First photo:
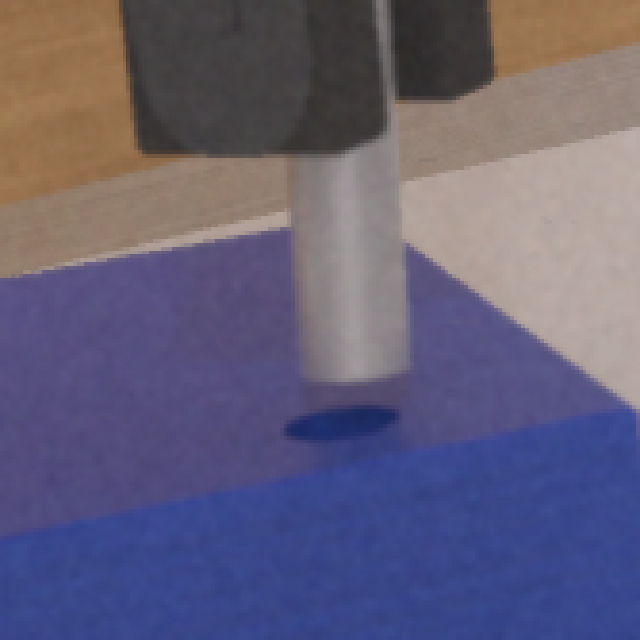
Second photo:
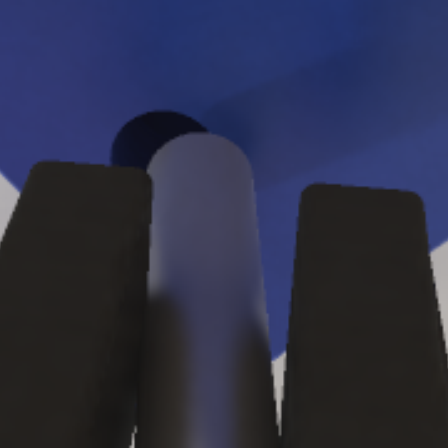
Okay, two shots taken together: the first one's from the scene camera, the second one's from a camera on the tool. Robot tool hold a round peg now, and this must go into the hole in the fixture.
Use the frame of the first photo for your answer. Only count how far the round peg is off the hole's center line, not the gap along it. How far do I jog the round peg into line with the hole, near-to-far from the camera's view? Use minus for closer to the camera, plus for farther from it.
-2.2 mm

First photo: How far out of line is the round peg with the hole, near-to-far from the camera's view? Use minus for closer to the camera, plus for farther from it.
+2.2 mm

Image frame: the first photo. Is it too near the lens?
No

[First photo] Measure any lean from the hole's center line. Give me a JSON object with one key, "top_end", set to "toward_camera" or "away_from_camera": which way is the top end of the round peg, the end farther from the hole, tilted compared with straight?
{"top_end": "away_from_camera"}

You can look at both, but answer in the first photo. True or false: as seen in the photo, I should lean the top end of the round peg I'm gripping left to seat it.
True

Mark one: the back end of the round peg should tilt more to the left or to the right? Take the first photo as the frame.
left

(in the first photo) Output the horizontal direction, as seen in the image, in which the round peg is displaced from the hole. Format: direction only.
right
